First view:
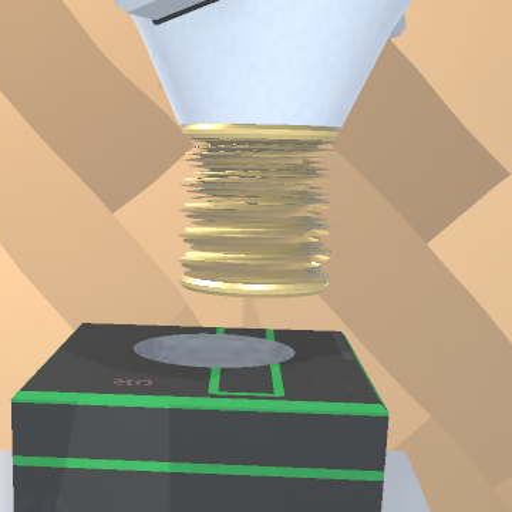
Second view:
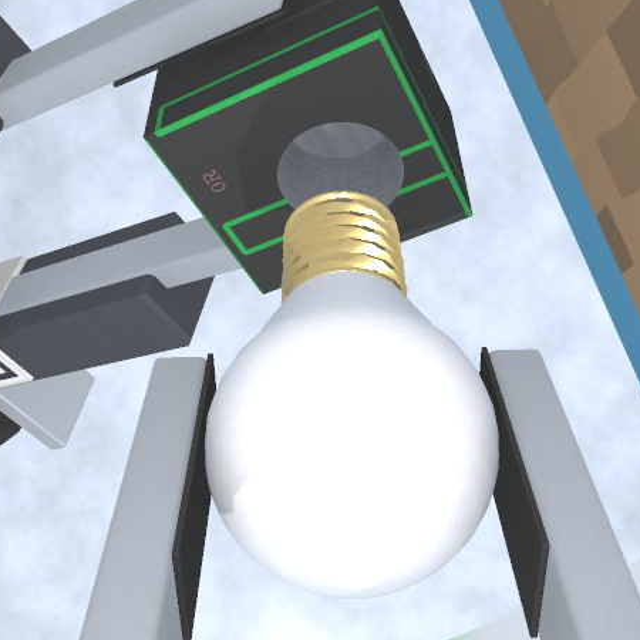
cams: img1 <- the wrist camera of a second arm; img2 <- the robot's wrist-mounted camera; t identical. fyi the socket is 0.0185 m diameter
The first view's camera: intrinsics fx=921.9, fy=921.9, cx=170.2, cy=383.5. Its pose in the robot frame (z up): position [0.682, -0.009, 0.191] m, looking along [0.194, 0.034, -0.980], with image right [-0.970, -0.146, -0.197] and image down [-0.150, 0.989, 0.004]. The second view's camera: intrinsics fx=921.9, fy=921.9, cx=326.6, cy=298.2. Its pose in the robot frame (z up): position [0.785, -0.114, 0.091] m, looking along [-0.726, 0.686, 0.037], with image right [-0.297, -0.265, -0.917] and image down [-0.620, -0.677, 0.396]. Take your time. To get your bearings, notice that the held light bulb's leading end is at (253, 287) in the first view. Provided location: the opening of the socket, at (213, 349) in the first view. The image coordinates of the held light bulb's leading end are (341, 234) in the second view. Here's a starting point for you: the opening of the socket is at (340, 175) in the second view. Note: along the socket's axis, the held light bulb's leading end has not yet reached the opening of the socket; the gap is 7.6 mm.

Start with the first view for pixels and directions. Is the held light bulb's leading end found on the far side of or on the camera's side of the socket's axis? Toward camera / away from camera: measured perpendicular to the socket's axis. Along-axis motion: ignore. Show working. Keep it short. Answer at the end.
The first view: leading end at (253, 287), socket at (213, 349)
The second view: leading end at (341, 234), socket at (340, 175)
Let g be the gap along the axis, d the offset away from the first view's camera, and s the offset to the right in the first view
s ≈ 4.2 mm
In the first view it looks 6.9 mm out along the axis: 0.98 g + 0.21 d = 6.9
In the second view it looks -0.4 mm across the axis (right is positive): 0.92 d + 0.4 s = -0.4
Solving: g = 7.5 mm, d = -2.3 mm
So: camera's side
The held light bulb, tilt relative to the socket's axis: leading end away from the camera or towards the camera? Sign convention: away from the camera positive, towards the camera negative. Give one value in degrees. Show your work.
If it were straight, the held light bulb would be seen about 82° from end-on
It's seen about 82° from end-on
Its rear end leans 82 - 82 = 0°
So: 0
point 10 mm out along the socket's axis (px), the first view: (216, 261)
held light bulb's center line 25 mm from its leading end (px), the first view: (263, 46)
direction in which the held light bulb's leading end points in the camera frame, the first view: [-0.02, 0.97, 0.24]
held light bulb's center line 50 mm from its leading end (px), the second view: (355, 545)
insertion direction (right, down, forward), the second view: [-0.02, -0.70, 0.71]
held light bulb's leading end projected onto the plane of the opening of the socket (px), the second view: (339, 201)
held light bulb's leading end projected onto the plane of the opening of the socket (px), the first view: (250, 354)
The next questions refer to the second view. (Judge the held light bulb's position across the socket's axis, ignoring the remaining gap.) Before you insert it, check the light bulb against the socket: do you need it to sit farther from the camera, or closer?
Closer
